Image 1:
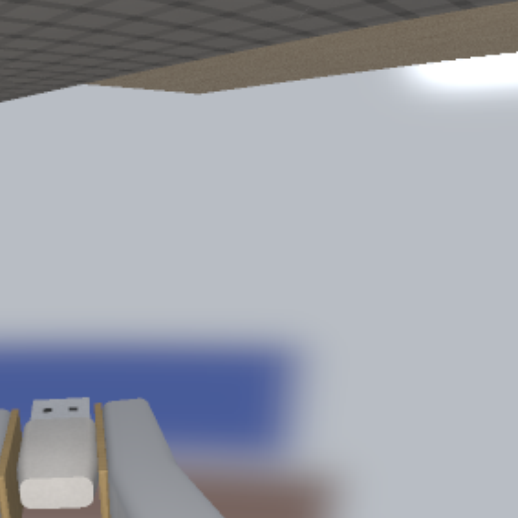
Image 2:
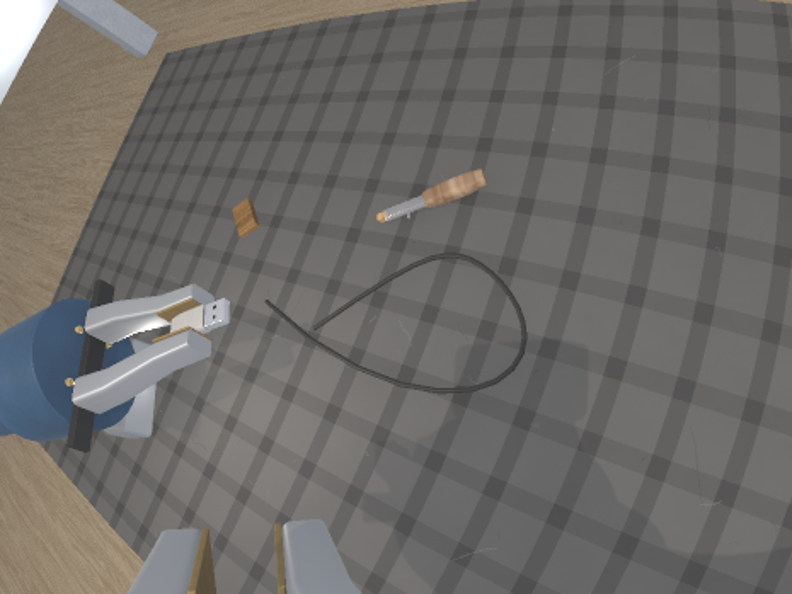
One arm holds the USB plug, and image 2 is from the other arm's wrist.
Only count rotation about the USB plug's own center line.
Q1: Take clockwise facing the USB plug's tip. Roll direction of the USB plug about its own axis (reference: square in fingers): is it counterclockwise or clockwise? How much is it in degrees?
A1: 1.4° counterclockwise
